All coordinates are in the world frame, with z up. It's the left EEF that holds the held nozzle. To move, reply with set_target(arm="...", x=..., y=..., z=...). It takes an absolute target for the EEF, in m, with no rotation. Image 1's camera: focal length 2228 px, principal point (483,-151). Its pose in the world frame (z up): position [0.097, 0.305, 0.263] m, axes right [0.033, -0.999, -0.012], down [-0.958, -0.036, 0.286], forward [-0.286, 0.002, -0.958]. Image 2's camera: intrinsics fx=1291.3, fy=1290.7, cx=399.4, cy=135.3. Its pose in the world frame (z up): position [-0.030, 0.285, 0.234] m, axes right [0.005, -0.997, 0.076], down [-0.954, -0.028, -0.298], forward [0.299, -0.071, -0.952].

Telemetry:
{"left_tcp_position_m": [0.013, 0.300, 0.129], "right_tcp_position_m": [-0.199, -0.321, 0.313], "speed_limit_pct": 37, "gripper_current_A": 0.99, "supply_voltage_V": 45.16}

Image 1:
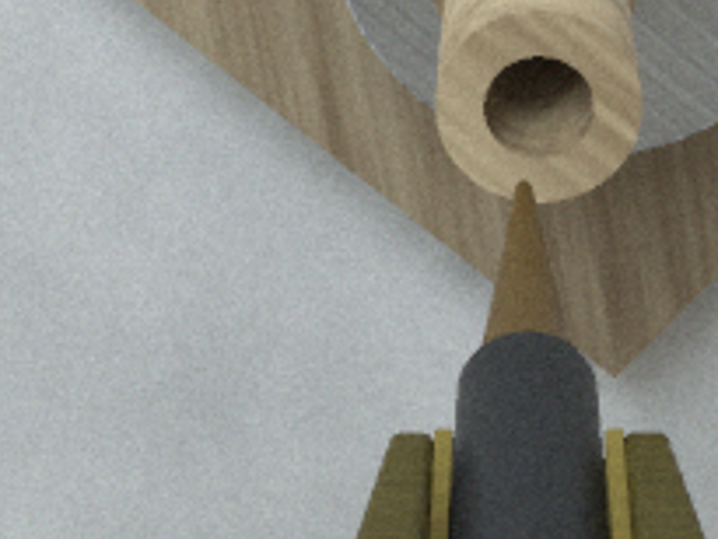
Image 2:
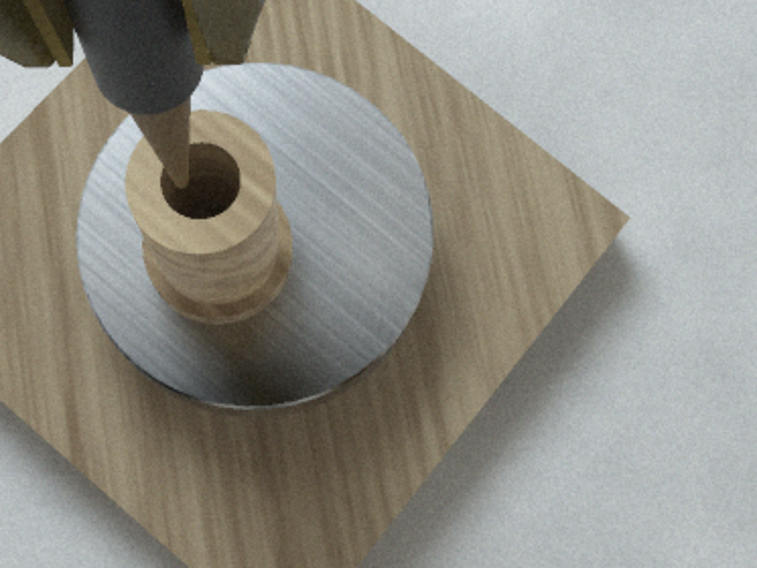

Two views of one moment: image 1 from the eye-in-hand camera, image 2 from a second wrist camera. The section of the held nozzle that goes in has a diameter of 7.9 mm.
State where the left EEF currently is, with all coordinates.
[0.013, 0.300, 0.129]
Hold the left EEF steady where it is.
set_target(arm="left", x=0.013, y=0.300, z=0.129)
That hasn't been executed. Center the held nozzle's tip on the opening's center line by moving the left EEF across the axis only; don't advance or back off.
set_target(arm="left", x=0.016, y=0.299, z=0.129)
